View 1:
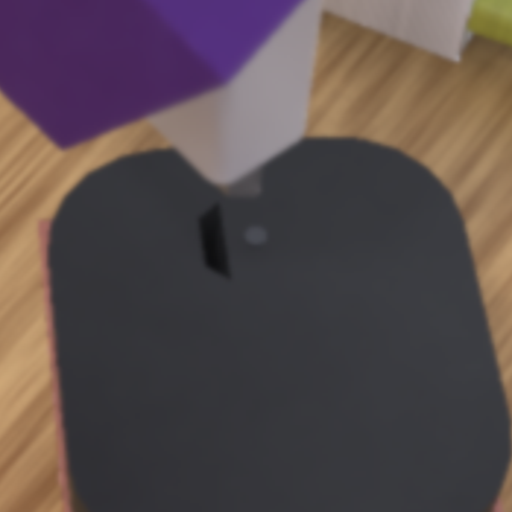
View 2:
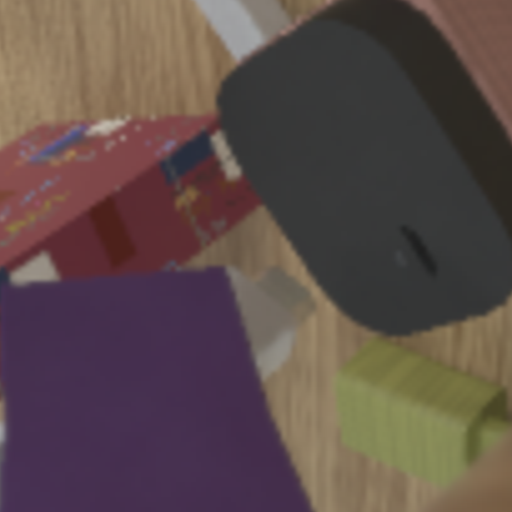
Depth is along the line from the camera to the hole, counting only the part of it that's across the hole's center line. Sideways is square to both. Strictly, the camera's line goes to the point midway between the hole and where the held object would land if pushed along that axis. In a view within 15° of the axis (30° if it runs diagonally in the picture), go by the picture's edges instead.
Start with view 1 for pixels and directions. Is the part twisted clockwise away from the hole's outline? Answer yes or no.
No
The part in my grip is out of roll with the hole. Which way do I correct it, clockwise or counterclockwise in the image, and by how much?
Clockwise, by 32.5°.
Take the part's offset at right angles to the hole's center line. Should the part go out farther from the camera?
Yes
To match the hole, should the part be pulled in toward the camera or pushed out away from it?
Pushed out
